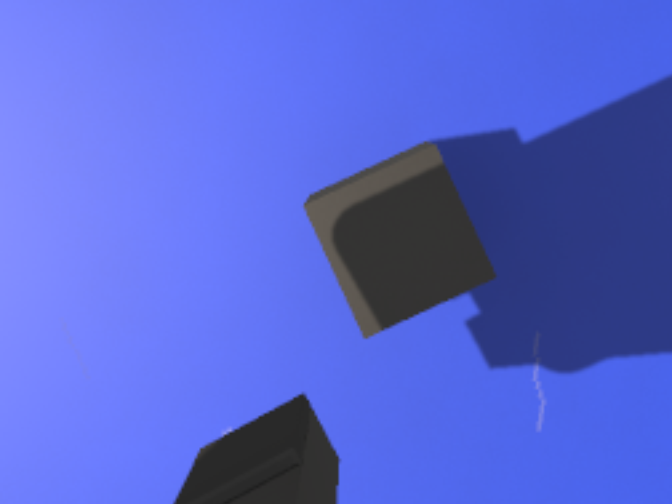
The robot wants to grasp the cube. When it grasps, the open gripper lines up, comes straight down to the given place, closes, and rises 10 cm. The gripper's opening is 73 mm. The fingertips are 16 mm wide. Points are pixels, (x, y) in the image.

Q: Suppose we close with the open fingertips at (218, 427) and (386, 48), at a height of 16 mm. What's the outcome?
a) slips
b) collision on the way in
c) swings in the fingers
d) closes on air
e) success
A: a
